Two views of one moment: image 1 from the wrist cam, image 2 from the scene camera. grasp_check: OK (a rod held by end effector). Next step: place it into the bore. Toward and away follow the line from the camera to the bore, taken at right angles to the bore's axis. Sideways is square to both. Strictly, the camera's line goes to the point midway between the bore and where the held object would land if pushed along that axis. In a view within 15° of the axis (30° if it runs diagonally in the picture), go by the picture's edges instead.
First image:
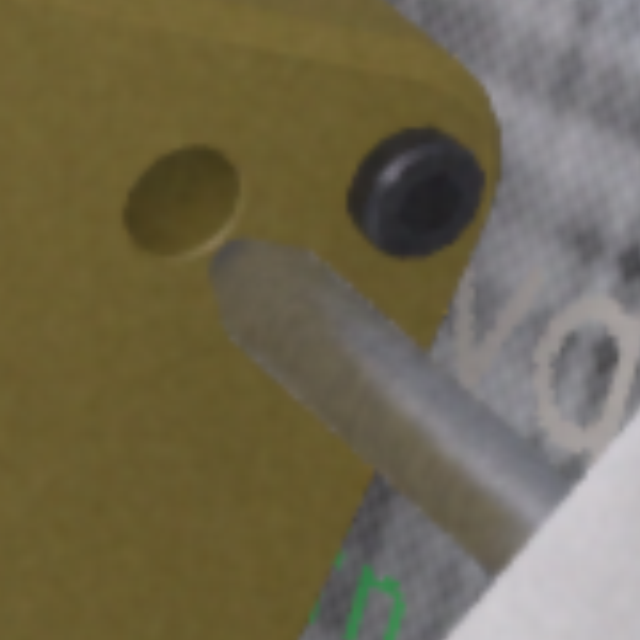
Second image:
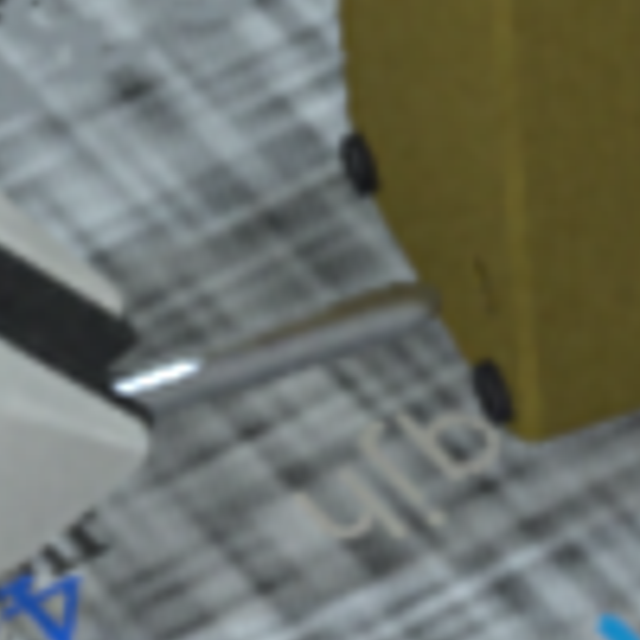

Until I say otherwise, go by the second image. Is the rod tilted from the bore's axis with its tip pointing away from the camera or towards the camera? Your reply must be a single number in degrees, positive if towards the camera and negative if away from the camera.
0
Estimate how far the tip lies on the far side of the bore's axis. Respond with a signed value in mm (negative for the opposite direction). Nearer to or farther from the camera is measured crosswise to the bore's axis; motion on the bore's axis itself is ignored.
0.5
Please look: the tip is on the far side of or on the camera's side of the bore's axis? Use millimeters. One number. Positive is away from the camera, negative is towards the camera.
0.5
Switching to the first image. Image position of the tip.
[236, 264]
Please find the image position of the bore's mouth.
[186, 204]
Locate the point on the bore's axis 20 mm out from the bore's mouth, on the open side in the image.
[491, 477]
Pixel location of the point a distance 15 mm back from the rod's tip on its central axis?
[466, 469]
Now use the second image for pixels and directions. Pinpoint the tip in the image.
[437, 297]
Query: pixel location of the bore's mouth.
[483, 286]
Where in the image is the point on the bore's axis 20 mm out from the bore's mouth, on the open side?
[236, 365]
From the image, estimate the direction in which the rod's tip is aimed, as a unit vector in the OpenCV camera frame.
[0.90, -0.30, 0.30]
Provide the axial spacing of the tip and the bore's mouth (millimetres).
3.6 mm
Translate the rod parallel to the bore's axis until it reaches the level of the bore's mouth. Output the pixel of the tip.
[480, 283]
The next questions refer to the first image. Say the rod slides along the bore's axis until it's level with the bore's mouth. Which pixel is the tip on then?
[185, 217]
